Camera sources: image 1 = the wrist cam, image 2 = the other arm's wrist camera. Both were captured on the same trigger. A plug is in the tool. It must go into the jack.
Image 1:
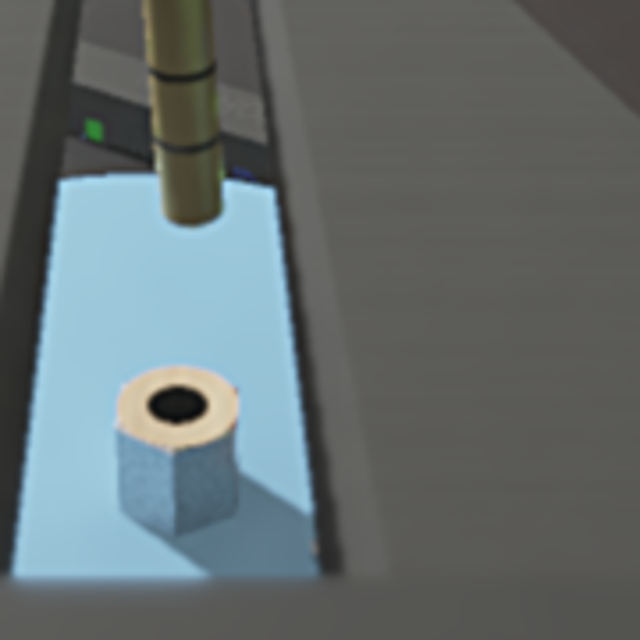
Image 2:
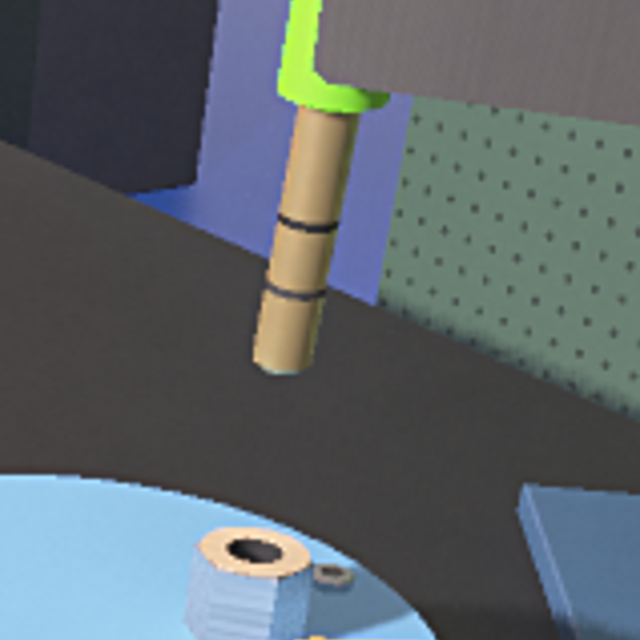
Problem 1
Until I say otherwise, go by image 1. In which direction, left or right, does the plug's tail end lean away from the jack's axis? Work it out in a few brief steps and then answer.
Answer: Bottom at [193, 217]
20 mm back along its center line: [180, 34]
If it were straight, that would be at [189, 31]
The difference has a component of 9.6 px left
At about 10.67 px/mm, that's 9.6 / 10.67 = 0.9 mm
Its tail end leans asin(0.9 / 20) = 3° that way, so its bottom points right
Answer: left

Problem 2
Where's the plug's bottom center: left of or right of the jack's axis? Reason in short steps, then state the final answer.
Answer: Bottom at [193, 217], jack at [177, 405]
Gap along the axis ≈ 21.6 mm
Pushed straight in, it lands at [197, 402]
Its miss has a component of 19.8 px right
Scale that way ≈ 9.77 px/mm
Offset = 19.8 / 9.77 = 2.0 mm
Answer: right
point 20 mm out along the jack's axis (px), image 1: [173, 234]
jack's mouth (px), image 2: [254, 551]
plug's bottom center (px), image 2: [280, 366]
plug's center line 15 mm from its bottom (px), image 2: [305, 235]
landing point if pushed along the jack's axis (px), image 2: [252, 543]
